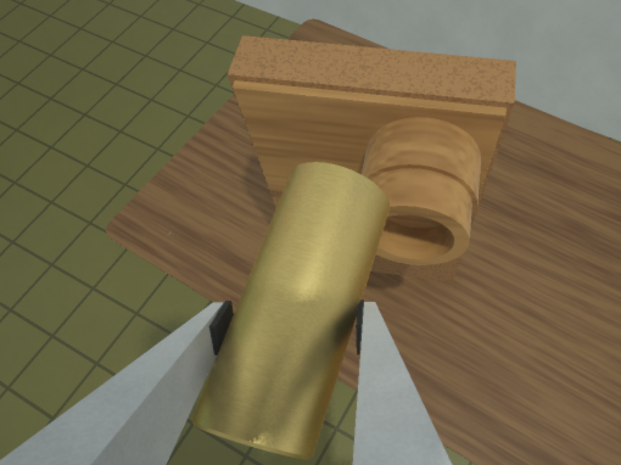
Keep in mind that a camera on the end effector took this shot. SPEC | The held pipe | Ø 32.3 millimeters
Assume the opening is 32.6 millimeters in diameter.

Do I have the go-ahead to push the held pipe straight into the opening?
No. Swing the held pipe's back end 7° to the right and 5° toward the viewer, pivoting on its tip. Shift the held pipe 26.9 mm to the right and 33.2 mm away from the viewer. Then guide it straight in.

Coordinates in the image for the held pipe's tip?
(339, 194)

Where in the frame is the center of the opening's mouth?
(411, 238)

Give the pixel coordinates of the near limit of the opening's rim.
(418, 216)

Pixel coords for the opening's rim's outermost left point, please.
(369, 231)

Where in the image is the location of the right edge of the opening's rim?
(453, 245)

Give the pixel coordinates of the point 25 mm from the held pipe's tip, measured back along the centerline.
(314, 267)

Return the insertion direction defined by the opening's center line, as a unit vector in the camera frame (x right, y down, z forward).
[0.16, -0.90, 0.40]

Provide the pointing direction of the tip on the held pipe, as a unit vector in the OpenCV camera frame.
[0.28, -0.91, 0.31]

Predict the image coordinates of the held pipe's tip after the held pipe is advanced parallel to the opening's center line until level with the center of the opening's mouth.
(344, 172)
